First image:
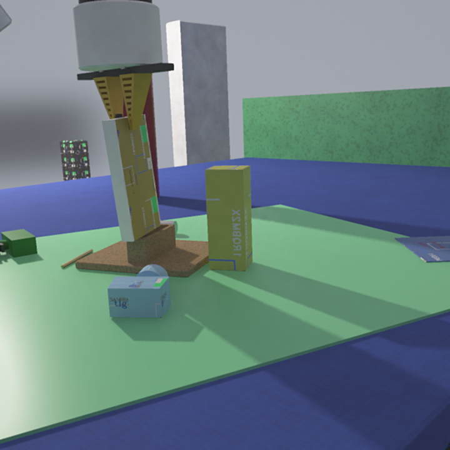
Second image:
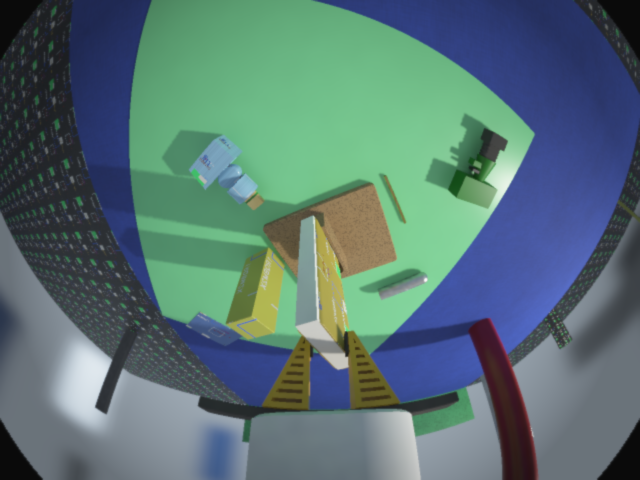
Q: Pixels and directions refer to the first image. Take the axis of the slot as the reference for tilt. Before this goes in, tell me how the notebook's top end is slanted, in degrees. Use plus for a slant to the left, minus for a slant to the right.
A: +5°

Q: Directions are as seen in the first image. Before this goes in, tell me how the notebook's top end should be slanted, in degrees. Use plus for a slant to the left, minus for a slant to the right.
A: -5°

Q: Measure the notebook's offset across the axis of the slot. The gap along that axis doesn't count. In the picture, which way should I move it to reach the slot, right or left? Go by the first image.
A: right

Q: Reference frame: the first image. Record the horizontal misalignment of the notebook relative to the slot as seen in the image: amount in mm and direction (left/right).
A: 8.7 mm left

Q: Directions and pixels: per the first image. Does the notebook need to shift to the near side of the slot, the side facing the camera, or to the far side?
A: far

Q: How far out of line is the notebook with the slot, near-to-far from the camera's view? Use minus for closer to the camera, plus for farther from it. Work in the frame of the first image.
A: -14.6 mm
